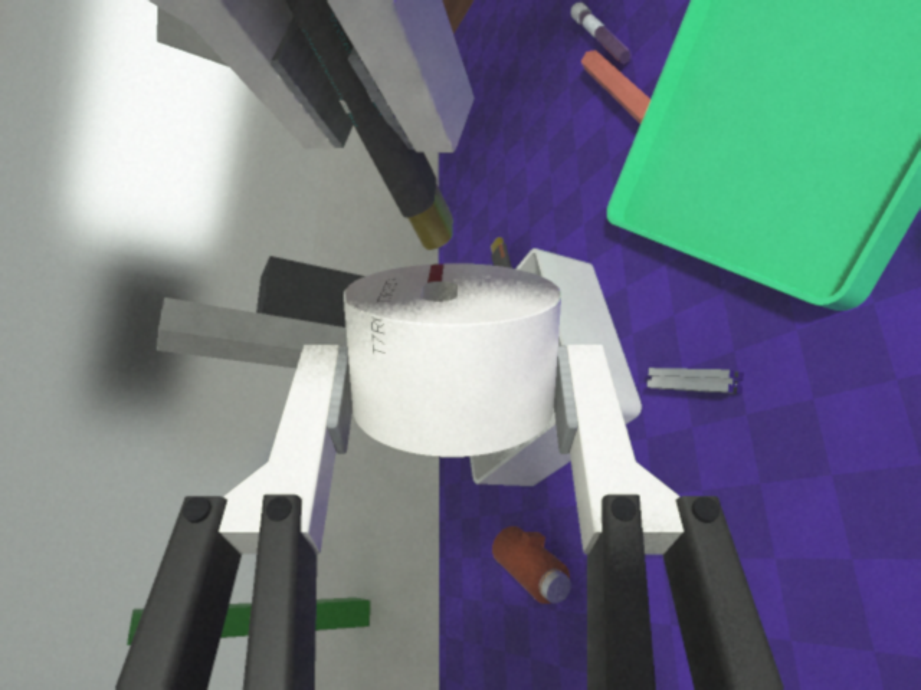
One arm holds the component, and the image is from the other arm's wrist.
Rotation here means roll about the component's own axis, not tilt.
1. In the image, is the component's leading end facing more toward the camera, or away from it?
Away
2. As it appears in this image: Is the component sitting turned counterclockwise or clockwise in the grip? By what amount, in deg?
25° counterclockwise
